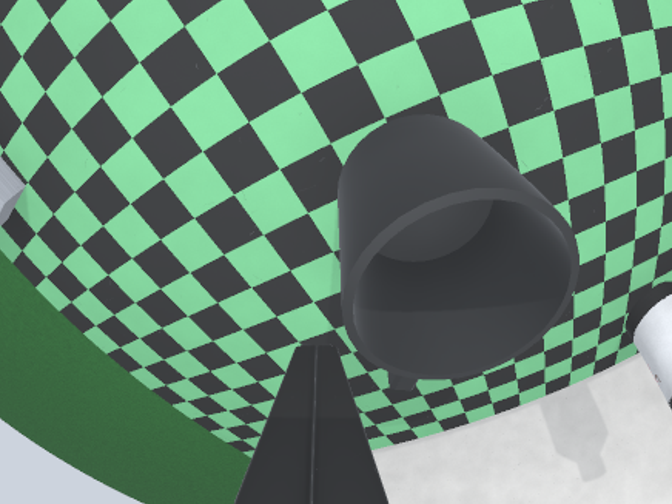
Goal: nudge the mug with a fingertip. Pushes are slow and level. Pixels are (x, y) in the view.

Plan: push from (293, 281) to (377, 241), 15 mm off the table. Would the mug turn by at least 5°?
No
